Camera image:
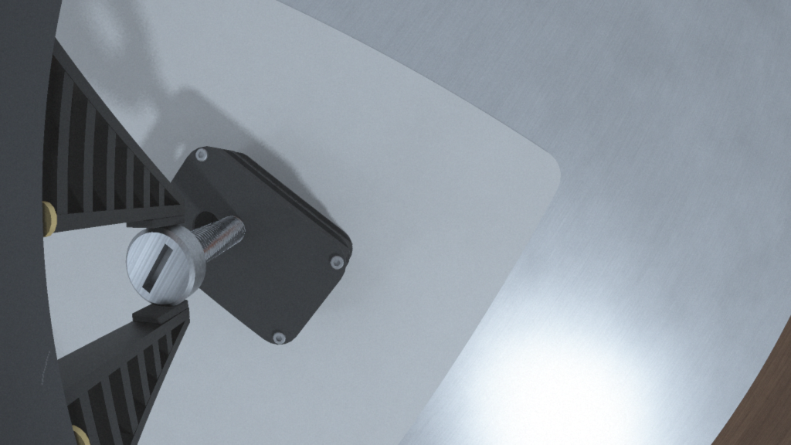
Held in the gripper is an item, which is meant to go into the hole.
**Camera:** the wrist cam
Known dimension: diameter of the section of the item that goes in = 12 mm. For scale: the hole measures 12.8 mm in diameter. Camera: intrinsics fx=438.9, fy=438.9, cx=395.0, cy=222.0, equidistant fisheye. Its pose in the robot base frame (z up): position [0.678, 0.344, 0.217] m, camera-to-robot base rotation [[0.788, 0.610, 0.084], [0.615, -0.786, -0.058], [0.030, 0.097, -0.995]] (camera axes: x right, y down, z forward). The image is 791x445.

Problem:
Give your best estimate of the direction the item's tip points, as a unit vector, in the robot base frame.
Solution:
[-0.03, 0.04, -1.00]
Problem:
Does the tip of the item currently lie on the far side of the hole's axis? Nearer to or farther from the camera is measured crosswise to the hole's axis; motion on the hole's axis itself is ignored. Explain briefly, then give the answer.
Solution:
Tip at [232, 229], hole at [205, 226]
Gap along the axis ≈ 0.4 mm
Pushed straight in, it lands at [232, 229]
Its miss has a component of 25.2 px to the near side
Scale that way ≈ 2.16 px/mm
Offset = 25.2 / 2.16 = 11.7 mm
=> no
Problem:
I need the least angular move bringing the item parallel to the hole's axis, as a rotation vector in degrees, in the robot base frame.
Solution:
[-2, -2, 0]
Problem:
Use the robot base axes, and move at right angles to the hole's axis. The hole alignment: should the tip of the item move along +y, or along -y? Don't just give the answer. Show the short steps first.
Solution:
Move toward the bottom of the picture ≈ -4.6 mm, along [0.80, -0.59, 0.00]
Move to the far side ≈ 11.7 mm, along [-0.59, -0.80, 0.00]
y: -4.6 × -0.59 + 11.7 × -0.8 = -6.6 mm
=> -y
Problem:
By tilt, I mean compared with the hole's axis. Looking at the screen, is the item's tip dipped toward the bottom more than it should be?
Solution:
No
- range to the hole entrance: 19.0 cm
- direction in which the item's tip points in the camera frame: [-0.03, -0.15, 0.99]
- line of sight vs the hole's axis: 24°
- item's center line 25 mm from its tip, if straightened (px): [210, 237]
